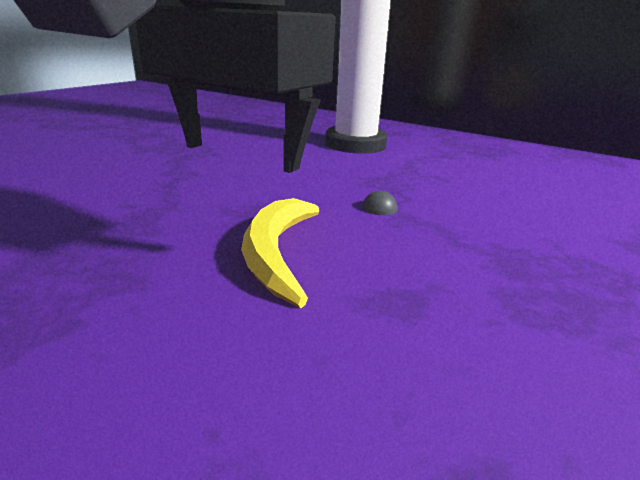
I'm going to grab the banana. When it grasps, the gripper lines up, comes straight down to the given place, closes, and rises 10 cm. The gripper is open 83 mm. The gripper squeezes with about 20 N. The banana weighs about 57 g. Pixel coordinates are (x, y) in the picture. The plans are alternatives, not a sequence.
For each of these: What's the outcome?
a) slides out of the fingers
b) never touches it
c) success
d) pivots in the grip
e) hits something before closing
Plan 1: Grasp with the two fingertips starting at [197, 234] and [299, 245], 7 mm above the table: c
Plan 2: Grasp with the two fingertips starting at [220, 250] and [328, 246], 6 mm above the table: c
